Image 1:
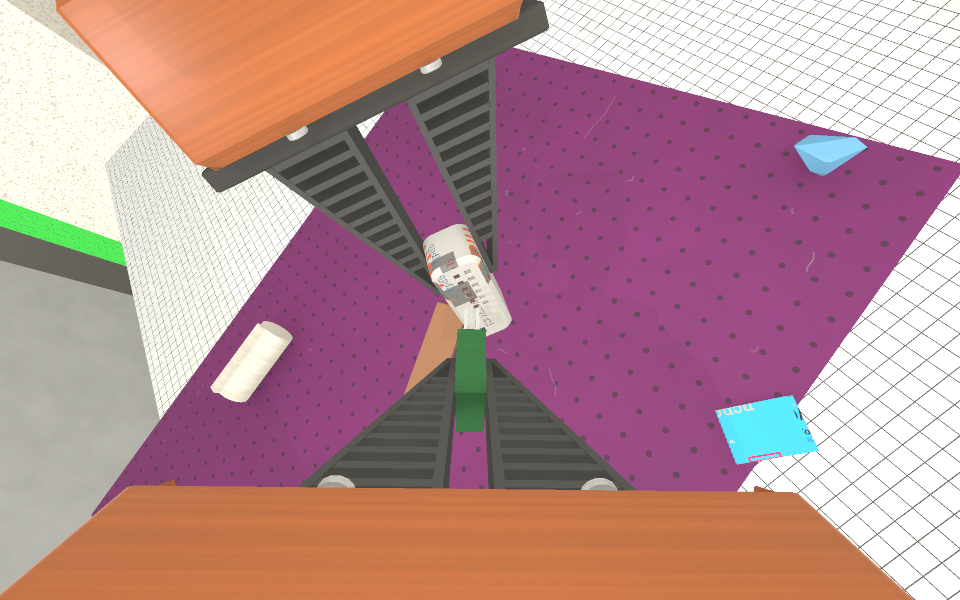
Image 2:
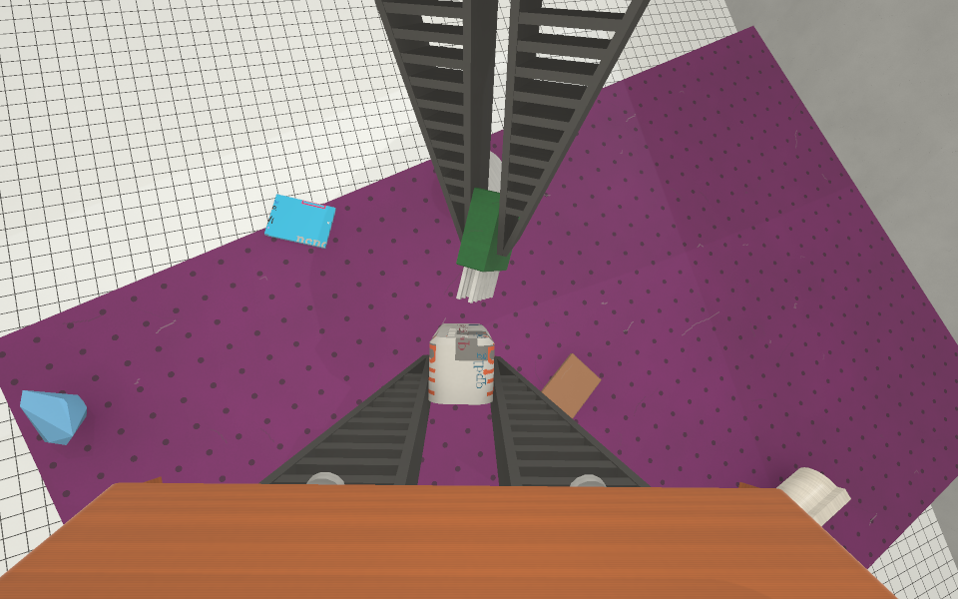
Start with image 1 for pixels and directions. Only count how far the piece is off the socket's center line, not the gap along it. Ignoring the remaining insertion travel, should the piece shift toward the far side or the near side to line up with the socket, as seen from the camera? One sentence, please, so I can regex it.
It should shift toward the near side.

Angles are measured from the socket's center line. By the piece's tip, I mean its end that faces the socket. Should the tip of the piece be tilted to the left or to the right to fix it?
The tip should be tilted to the left.

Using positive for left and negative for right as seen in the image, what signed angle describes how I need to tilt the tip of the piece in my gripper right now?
14°

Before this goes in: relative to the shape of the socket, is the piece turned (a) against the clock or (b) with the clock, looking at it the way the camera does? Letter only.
b

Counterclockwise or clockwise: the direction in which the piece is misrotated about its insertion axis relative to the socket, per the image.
clockwise

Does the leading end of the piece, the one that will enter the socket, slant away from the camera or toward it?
away

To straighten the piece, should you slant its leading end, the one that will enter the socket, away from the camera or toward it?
toward

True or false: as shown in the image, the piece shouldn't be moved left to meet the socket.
True
